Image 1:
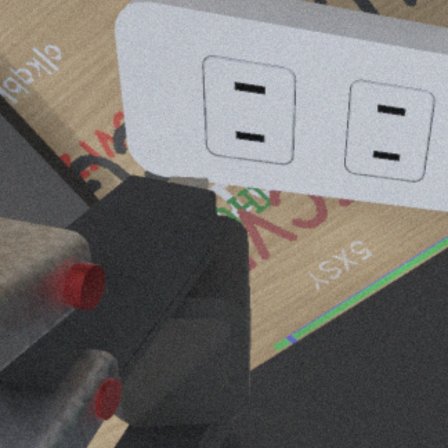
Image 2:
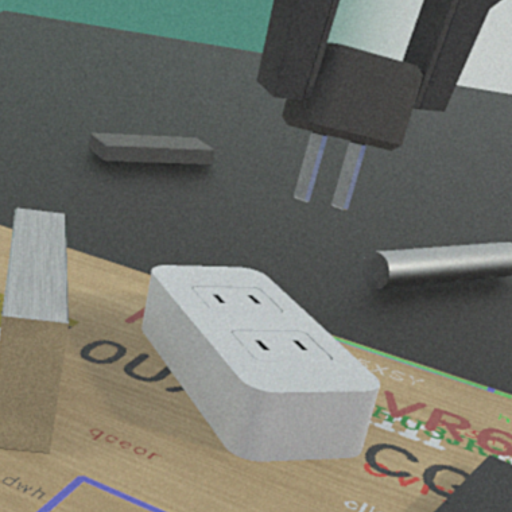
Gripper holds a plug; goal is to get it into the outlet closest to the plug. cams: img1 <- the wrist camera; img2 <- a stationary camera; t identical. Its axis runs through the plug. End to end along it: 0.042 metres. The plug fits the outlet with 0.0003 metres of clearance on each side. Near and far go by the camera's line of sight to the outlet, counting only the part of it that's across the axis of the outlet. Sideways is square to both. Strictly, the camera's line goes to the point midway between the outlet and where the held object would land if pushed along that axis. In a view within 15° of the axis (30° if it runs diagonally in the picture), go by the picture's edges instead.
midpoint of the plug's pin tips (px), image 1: [192, 205]
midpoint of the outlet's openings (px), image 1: [250, 113]
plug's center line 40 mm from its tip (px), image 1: [177, 364]
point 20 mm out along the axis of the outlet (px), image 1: [235, 149]
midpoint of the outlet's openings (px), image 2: [281, 345]
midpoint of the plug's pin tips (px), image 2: [320, 204]
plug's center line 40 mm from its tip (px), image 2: [360, 62]
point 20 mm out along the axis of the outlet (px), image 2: [295, 284]
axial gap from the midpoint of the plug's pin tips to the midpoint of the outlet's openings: 45.9 mm
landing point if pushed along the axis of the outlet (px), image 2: [286, 350]
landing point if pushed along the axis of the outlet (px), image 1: [236, 111]
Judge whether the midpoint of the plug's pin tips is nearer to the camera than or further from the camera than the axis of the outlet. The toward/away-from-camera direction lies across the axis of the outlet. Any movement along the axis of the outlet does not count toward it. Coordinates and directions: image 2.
nearer
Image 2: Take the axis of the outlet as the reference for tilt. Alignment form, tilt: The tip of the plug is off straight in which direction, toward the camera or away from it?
The tip is off straight by 11° toward the camera.
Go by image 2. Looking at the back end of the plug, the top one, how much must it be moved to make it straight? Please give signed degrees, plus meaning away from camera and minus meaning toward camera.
-11°
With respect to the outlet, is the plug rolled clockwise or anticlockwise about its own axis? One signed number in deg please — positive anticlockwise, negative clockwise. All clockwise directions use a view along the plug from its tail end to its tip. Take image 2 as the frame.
0
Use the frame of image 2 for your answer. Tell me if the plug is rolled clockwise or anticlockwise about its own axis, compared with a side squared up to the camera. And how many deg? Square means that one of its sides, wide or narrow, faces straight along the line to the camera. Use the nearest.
anticlockwise, 32°
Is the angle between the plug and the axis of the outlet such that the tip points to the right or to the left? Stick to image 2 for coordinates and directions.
left
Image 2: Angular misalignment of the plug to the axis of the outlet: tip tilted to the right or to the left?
left
